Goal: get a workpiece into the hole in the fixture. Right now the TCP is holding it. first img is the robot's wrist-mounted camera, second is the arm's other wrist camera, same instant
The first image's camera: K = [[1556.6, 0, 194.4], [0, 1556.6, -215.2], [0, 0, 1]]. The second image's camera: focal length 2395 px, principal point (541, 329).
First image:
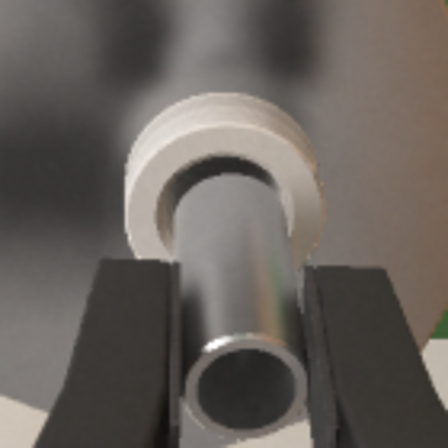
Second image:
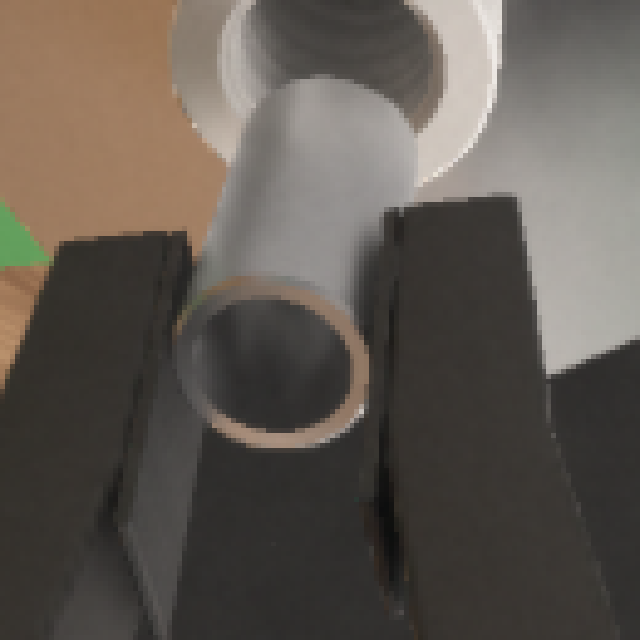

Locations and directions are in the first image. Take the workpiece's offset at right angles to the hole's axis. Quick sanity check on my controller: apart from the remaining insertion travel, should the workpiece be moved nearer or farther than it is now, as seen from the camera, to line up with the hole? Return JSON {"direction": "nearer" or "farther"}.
{"direction": "farther"}
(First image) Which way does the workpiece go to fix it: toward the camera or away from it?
Away from the camera, 3.2 mm.
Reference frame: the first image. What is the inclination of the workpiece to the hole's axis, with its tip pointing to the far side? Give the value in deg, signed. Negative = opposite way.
-5
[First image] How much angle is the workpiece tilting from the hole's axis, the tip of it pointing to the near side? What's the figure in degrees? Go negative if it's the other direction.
5
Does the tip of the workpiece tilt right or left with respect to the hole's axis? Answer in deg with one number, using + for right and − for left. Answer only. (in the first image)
0
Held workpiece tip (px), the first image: (229, 222)
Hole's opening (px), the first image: (225, 215)
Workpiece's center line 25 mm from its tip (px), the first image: (244, 371)
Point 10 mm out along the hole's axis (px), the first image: (228, 260)
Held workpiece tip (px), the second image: (329, 158)
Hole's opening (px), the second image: (332, 68)
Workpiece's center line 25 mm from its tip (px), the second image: (279, 343)
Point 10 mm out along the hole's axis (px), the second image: (318, 140)
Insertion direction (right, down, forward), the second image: [0.02, -0.60, 0.80]
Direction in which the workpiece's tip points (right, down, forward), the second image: [0.05, -0.53, 0.85]
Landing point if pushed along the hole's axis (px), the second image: (338, 106)
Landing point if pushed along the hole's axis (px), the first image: (226, 190)
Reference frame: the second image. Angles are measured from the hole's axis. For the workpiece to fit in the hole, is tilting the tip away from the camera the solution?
No
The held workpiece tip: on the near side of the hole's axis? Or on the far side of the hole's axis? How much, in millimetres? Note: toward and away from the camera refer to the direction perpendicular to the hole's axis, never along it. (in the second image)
Far side, 3.1 mm
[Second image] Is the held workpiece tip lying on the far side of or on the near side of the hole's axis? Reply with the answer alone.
Far side
